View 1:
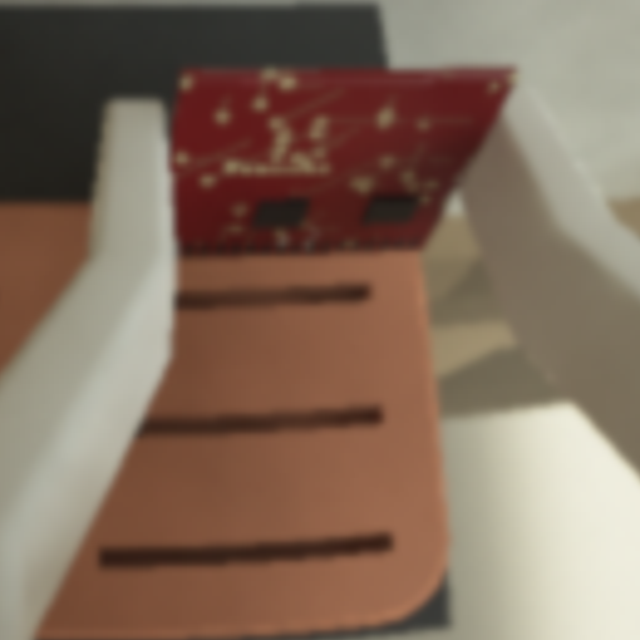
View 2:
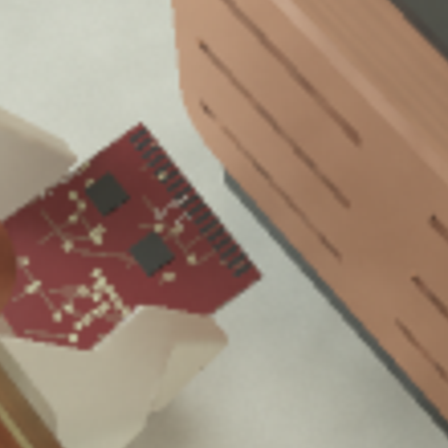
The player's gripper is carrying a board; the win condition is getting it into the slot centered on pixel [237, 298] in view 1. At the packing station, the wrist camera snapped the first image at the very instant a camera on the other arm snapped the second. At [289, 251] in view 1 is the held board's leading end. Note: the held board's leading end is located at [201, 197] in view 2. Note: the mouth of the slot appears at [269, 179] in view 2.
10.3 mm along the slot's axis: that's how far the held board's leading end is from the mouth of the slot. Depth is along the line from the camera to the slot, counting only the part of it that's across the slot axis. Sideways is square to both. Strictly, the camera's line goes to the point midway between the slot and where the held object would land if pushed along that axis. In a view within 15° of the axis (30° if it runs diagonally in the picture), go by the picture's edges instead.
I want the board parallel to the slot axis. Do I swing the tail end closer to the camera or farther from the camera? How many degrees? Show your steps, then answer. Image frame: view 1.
Leading end at [289, 251]
30 mm back along its center line: [337, 127]
If it were straight, that would be at [331, 167]
The difference has a component of 41.5 px farther from the camera
At about 8.22 px/mm, that's 41.5 / 8.22 = 5.0 mm
Its tail end leans asin(5.0 / 30) = 10° that way, so its leading end points closer to the camera
=> 10 degrees closer

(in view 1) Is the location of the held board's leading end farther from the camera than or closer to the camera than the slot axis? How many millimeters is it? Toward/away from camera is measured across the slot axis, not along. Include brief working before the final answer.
View 1: leading end at [289, 251], slot at [237, 298]
View 2: leading end at [201, 197], slot at [269, 179]
Let g be the gap along the axis, d the offset away from view 1's camera, and s the offset to the right in view 1
s ≈ 3.7 mm
In view 1 it looks 8.4 mm out along the axis: 0.28 g + 0.96 d - 0.04 s = 8.4
In view 2 it looks 11.5 mm out along the axis: 0.95 g + 0.32 d - 0.02 s = 11.5
Solving: g = 10.2 mm, d = 5.9 mm
=> 5.9 mm farther

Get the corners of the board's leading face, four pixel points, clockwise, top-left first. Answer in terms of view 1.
[149, 247], [421, 240], [423, 250], [150, 258]

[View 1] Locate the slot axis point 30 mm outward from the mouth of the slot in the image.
[266, 230]

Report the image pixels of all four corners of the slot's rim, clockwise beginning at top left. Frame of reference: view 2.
[202, 100], [340, 254], [339, 261], [202, 109]

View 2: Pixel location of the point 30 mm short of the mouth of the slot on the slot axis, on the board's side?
[127, 277]

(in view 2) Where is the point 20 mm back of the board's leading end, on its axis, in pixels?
[108, 264]

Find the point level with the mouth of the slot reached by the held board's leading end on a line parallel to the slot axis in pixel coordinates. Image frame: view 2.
[247, 165]

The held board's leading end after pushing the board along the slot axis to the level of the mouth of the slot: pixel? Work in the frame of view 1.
[278, 273]

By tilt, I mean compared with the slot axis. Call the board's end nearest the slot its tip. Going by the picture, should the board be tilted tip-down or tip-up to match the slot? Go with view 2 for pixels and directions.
tip-down

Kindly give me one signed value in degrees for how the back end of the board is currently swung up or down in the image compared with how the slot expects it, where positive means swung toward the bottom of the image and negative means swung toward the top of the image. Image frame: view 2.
+2°
